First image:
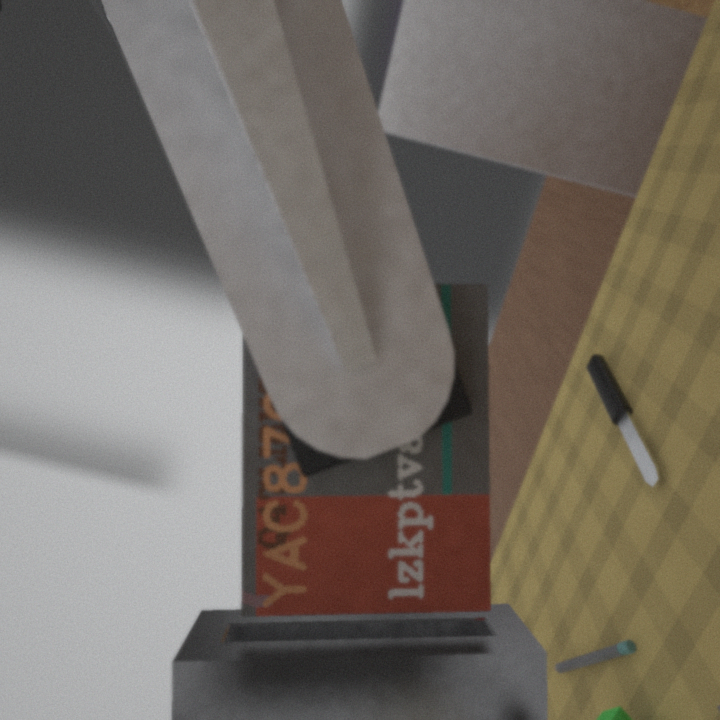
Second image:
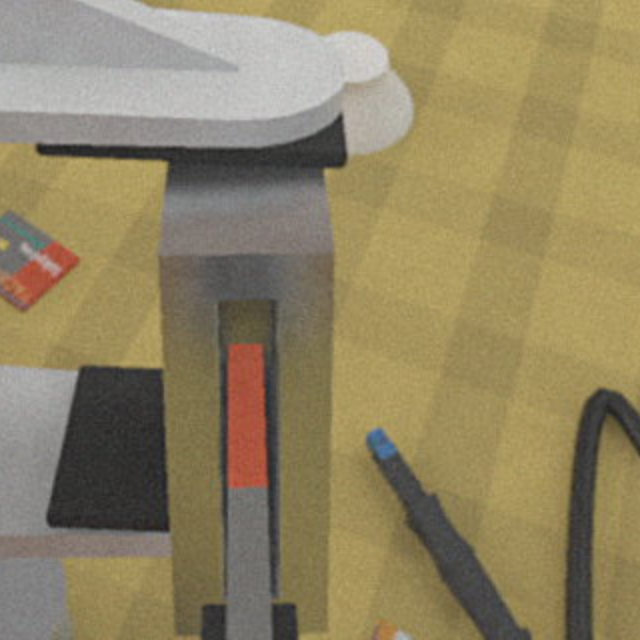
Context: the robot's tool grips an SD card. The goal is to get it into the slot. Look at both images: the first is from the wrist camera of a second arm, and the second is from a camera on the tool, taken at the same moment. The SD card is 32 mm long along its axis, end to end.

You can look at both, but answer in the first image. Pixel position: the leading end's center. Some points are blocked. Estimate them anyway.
[366, 610]

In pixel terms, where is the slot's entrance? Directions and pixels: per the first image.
[359, 629]

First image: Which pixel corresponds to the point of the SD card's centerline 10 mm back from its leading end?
[366, 507]

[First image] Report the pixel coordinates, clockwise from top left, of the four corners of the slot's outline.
[230, 624], [484, 618], [494, 635], [222, 641]

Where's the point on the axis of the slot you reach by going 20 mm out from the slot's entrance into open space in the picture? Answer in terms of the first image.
[359, 424]

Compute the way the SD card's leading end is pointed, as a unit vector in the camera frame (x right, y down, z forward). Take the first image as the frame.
[0.00, 1.00, -0.03]

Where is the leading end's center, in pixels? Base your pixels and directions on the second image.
[247, 488]

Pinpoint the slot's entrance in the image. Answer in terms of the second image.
[249, 458]

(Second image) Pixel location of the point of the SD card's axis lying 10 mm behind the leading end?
[249, 626]

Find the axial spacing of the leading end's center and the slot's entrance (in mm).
1.9 mm

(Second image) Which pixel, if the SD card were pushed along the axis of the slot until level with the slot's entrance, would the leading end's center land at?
[246, 466]

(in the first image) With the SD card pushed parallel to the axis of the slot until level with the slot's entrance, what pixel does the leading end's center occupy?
[366, 629]

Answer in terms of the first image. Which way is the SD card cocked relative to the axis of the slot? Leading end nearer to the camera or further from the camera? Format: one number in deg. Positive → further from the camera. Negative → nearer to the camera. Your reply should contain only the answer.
0

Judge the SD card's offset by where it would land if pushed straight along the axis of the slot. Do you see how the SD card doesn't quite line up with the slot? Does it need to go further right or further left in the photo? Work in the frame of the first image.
It needs to go further left.

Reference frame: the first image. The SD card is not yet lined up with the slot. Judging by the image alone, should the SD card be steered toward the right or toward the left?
Toward the left

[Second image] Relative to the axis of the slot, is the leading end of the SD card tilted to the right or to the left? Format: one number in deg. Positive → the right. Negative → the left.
0

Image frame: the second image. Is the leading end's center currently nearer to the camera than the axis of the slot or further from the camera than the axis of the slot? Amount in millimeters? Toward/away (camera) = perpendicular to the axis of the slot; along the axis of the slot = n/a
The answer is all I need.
further, 0.7 mm
